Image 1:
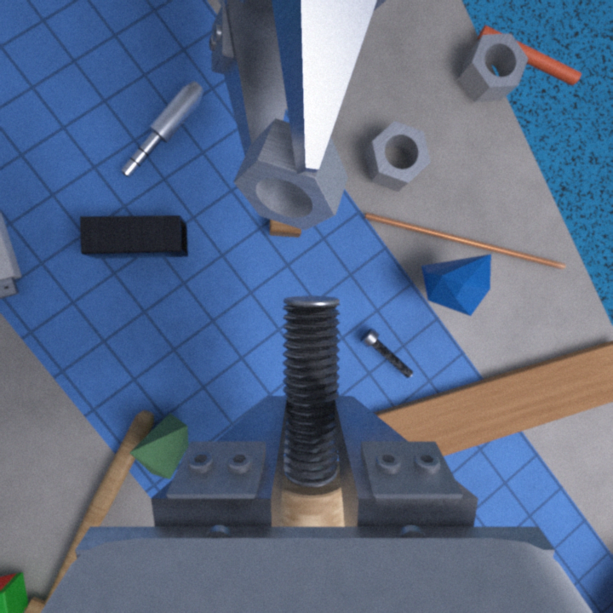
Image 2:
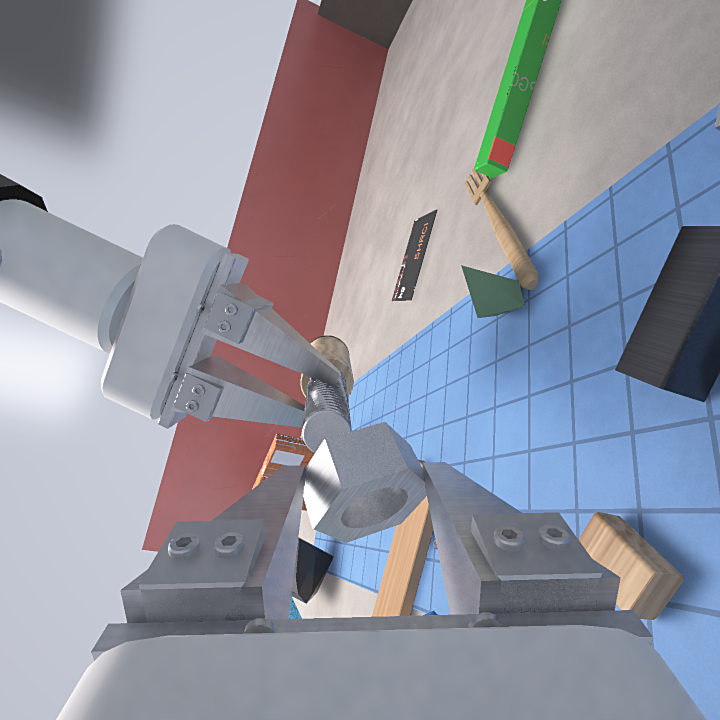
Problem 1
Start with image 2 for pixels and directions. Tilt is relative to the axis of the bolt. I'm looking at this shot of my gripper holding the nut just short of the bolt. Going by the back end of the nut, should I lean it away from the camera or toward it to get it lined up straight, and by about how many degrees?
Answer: Toward the camera, 29°
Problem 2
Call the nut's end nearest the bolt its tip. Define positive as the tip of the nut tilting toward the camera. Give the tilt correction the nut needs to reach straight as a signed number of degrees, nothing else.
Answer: -29
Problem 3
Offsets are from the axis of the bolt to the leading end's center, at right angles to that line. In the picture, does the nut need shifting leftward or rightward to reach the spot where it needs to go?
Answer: It needs shifting leftward.
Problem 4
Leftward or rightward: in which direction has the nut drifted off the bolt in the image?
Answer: Rightward
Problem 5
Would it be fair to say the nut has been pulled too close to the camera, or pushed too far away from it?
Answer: pulled
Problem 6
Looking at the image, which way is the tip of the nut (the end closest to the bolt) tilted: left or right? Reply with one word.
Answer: left
